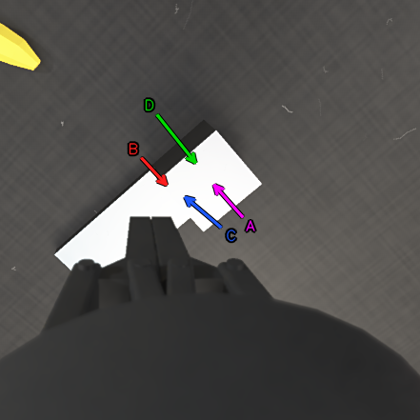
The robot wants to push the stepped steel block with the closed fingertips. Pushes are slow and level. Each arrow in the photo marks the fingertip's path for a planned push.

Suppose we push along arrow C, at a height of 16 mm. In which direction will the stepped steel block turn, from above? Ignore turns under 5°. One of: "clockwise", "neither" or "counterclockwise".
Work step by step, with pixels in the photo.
The push goes from (220, 226) to (185, 197).
In the photo, it goes mostly left.
The center of mass is at (177, 192).
The push's line passes through the center of mass.
Pushing left, through the center of mass, slides it with almost no turn.
Answer: neither
